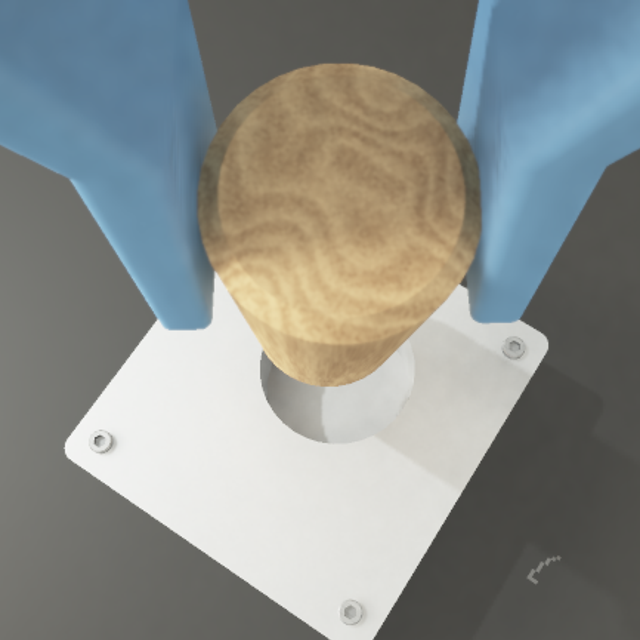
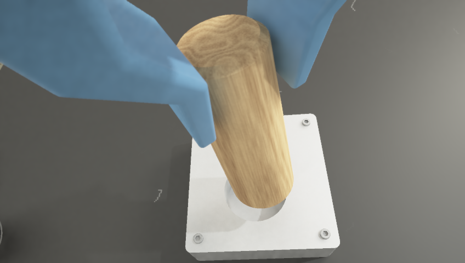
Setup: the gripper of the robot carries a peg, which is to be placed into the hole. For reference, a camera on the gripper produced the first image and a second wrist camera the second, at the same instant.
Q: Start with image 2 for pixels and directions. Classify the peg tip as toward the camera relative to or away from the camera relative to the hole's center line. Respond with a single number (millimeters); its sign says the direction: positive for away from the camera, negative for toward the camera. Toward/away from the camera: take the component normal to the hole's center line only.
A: -3

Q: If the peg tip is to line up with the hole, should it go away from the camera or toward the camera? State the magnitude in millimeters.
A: 3 mm away

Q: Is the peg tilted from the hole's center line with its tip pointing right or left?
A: Right

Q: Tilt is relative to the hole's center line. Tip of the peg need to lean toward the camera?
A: No

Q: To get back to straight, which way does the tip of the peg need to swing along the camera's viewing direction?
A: Away from the camera
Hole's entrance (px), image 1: [337, 367]
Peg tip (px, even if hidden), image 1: [328, 313]
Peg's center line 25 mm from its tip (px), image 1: [331, 286]
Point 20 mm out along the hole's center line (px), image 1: [335, 333]
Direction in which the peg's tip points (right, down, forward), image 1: [-0.03, 0.10, 0.99]
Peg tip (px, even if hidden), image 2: [263, 182]
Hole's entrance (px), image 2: [255, 190]
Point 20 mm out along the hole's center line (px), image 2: [253, 172]
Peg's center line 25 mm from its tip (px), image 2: [251, 145]
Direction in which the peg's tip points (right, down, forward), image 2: [0.23, 0.63, 0.74]
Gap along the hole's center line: 17 mm
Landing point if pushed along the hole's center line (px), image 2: [263, 196]
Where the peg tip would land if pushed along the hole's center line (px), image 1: [330, 343]

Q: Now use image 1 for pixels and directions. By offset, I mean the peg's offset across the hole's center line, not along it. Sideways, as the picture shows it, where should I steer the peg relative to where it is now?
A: Further right

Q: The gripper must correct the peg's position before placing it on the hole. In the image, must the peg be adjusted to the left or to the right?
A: To the right

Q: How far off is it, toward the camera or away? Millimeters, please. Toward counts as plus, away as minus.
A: -5 mm

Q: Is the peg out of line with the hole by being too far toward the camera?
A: No
